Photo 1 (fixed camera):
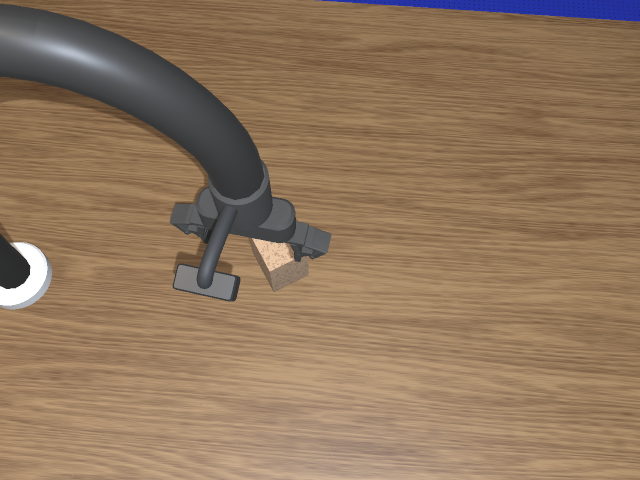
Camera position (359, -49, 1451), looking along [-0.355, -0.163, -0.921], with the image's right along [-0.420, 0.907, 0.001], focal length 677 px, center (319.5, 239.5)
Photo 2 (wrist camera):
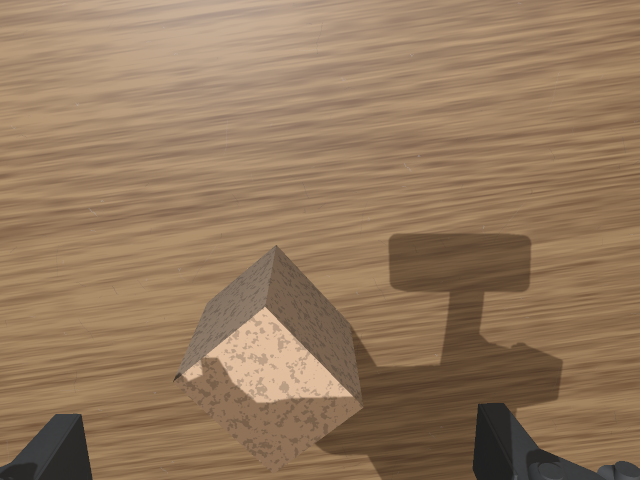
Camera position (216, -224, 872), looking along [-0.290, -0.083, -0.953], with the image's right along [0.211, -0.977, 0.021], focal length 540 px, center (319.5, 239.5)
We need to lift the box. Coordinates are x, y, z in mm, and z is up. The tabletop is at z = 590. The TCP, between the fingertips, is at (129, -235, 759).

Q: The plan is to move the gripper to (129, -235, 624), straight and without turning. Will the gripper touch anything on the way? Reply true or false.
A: false

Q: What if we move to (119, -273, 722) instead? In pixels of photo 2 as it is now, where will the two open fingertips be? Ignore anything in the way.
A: (246, 415) and (542, 407)

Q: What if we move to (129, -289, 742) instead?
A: (301, 437) and (635, 428)

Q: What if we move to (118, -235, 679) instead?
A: (164, 333) and (407, 327)

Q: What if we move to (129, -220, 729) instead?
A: (73, 370) and (395, 363)

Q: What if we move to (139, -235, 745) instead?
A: (111, 377) and (471, 369)

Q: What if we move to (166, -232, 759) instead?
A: (86, 309) and (509, 299)
